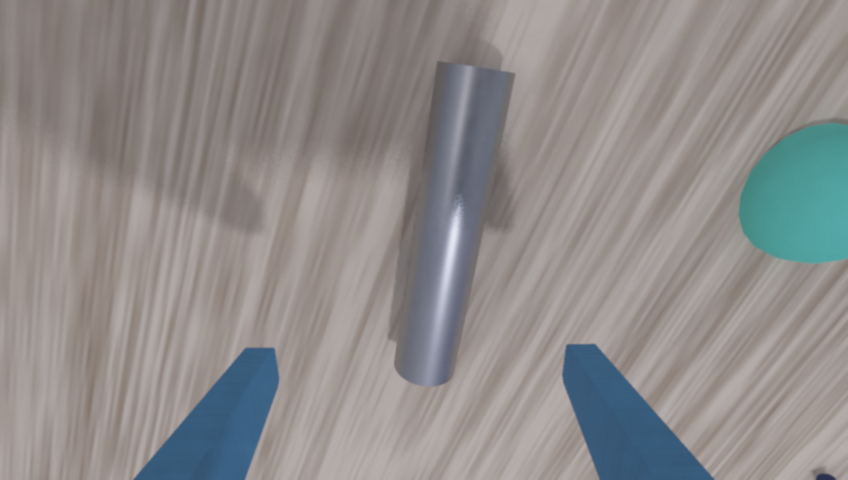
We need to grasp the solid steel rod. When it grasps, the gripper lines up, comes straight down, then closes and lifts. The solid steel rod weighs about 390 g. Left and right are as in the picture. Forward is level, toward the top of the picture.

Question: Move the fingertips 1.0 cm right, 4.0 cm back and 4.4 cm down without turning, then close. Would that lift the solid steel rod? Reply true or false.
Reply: false

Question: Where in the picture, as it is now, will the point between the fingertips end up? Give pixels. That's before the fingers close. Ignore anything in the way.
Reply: (446, 376)
